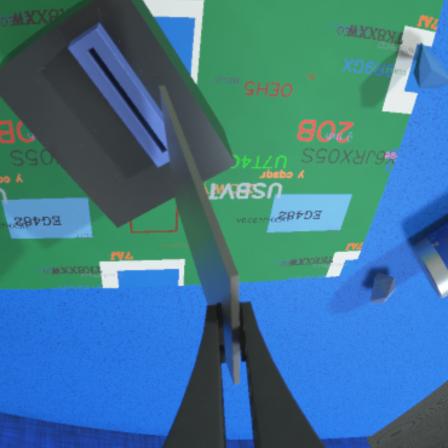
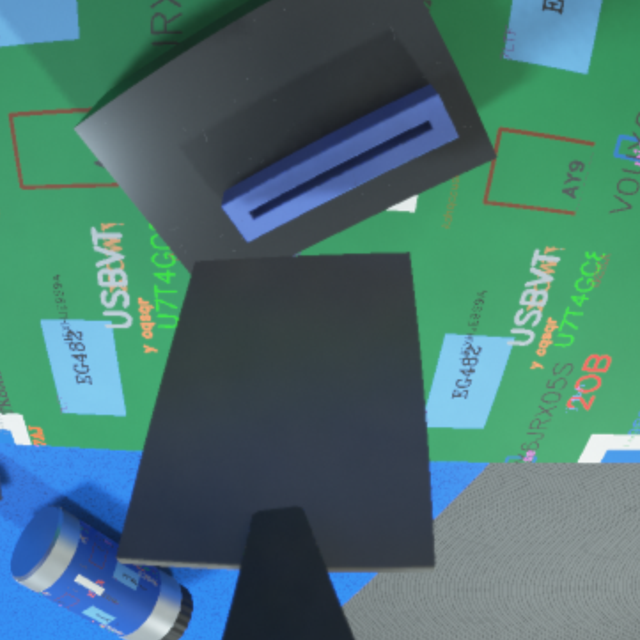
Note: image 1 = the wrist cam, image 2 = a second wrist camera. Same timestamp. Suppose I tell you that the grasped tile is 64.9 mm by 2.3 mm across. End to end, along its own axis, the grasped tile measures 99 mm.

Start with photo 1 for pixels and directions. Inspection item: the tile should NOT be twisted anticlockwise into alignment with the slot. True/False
False

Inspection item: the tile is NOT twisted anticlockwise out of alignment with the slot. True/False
True

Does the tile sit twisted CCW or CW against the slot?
It sits twisted 24.1° CW.

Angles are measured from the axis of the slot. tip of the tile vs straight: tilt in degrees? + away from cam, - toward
-4.3°

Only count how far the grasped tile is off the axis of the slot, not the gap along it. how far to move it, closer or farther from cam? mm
closer, 12.2 mm

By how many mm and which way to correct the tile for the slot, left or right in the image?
18.4 mm left

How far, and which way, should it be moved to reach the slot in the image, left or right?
18.4 mm left

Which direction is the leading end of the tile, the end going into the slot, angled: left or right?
left
